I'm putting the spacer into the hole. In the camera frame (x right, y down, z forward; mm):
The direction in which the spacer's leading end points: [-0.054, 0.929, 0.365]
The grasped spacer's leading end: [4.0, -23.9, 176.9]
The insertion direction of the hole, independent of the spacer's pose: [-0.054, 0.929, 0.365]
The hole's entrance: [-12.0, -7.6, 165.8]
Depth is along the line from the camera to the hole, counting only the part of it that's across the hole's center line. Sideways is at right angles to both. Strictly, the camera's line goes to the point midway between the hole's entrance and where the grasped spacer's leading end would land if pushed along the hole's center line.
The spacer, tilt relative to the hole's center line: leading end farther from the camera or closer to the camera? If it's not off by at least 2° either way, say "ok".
ok
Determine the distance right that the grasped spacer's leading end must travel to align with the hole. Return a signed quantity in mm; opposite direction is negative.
-15.5
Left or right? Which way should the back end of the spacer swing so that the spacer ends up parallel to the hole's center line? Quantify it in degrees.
0.0°
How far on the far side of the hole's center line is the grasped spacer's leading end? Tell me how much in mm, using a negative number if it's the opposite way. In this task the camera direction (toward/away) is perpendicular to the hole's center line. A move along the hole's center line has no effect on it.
16.1
